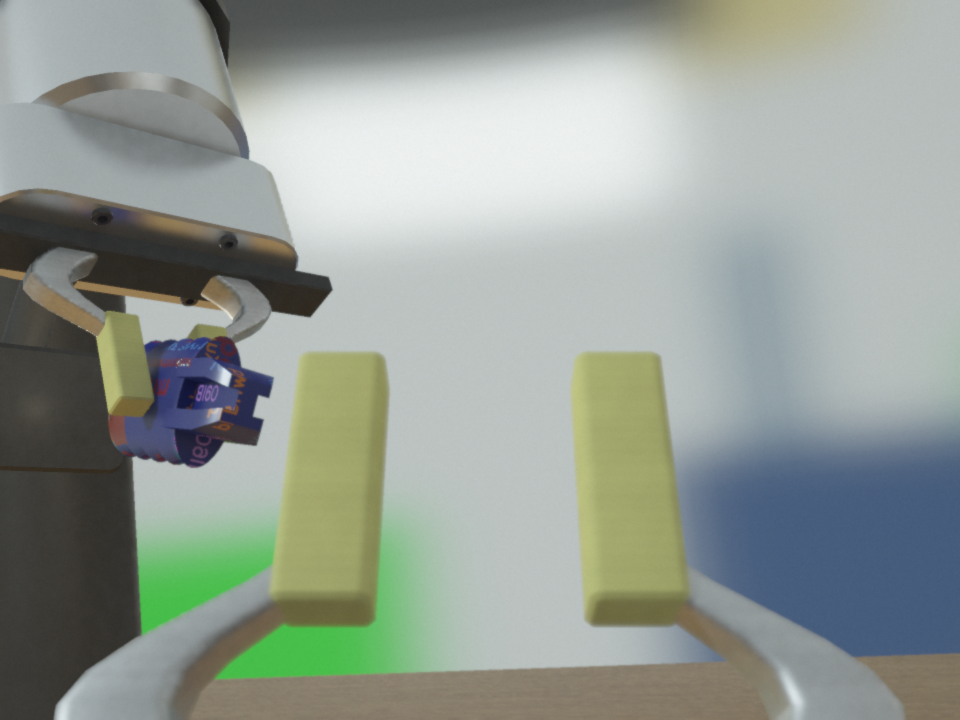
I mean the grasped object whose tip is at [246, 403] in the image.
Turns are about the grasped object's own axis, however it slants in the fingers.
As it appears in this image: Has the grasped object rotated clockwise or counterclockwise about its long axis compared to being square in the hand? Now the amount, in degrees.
10° clockwise

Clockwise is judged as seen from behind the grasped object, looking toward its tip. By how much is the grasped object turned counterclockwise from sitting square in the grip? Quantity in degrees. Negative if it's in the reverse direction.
10
